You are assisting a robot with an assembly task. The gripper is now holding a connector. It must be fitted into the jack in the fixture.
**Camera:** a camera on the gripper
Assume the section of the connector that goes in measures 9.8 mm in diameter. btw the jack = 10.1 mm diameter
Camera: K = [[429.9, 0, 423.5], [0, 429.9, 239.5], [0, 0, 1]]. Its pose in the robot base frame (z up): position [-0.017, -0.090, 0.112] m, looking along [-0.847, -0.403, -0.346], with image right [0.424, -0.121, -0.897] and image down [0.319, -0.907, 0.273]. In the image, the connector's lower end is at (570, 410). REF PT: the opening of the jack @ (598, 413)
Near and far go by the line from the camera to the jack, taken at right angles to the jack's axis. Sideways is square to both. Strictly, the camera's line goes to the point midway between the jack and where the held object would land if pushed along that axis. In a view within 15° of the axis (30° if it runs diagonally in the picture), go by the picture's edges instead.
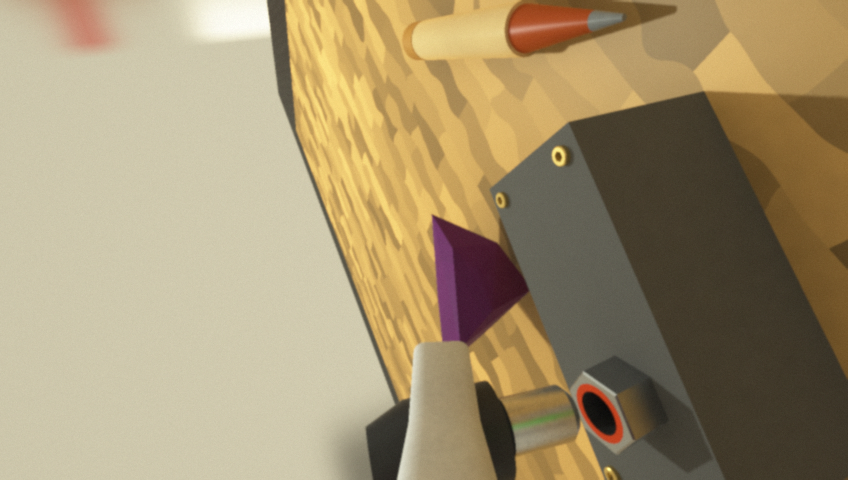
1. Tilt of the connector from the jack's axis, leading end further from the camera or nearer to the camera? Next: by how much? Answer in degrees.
6° nearer

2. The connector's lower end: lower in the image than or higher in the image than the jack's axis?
Higher

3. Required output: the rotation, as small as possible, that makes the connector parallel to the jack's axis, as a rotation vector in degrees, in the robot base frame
[2, 13, 0]

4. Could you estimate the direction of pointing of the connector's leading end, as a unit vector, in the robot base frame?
[0.22, -0.03, -0.97]

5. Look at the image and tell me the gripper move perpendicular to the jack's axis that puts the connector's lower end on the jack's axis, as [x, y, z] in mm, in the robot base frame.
[-7.9, -16.4, 0.0]

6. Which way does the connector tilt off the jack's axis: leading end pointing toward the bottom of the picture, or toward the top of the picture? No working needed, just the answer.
Down

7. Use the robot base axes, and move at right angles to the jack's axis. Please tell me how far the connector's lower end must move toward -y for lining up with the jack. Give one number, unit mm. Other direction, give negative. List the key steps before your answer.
Move toward the bottom of the picture ≈ 2.8 mm, along [0.82, -0.57, 0.00]
Move further from the camera ≈ 18.0 mm, along [-0.57, -0.82, 0.00]
y: 2.8 × -0.57 + 18.0 × -0.82 = -16.4 mm
=> 16.4

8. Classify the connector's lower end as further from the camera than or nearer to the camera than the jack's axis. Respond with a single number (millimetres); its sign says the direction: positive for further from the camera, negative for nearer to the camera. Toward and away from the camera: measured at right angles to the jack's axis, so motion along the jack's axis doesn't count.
-18.0

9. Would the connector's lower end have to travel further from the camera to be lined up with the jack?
Yes

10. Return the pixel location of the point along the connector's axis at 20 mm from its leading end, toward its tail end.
(464, 437)

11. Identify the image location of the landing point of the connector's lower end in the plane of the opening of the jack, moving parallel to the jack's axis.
(633, 377)
